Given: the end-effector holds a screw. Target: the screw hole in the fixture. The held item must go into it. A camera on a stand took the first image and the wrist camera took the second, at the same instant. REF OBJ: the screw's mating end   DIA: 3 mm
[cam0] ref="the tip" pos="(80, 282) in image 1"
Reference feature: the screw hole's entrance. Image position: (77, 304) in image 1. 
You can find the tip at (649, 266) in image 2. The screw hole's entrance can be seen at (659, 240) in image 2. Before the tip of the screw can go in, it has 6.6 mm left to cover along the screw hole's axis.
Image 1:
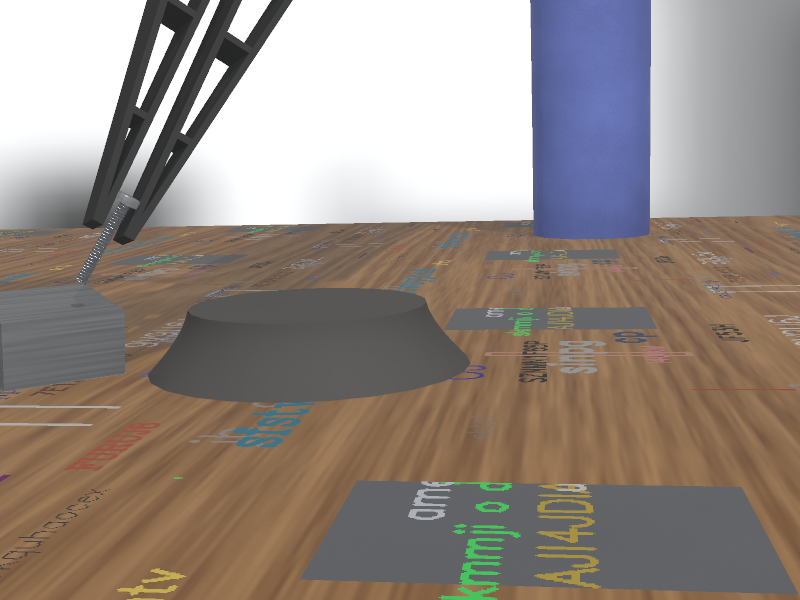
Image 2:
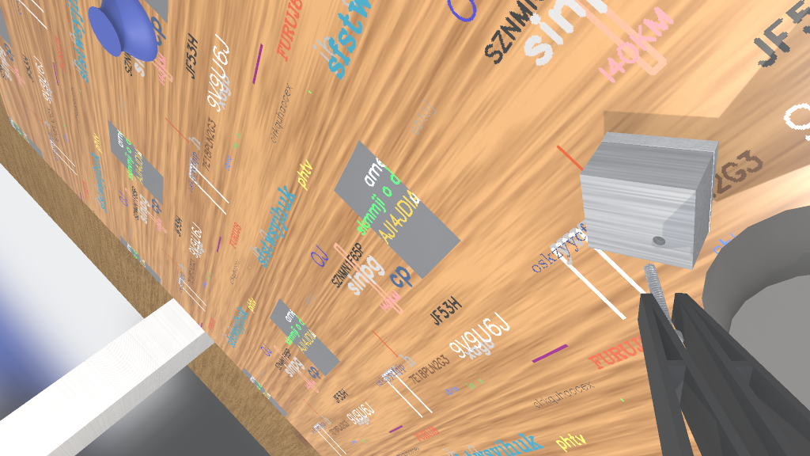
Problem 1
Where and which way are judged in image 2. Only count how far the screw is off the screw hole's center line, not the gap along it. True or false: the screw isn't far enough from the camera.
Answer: False
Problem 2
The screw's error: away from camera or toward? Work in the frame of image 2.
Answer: Away from the camera.
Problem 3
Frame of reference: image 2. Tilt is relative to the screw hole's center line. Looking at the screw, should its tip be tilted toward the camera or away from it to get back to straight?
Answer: toward
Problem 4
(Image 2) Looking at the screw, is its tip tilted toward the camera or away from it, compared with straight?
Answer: away
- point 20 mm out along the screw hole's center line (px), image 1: (75, 223)
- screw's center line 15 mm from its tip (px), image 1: (111, 227)
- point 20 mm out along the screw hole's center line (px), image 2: (633, 293)
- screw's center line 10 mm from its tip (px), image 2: (657, 297)
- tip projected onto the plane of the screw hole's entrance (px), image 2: (657, 250)
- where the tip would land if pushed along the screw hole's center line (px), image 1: (80, 309)
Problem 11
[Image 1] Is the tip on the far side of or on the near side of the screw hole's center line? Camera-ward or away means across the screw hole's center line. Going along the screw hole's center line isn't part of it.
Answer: near side
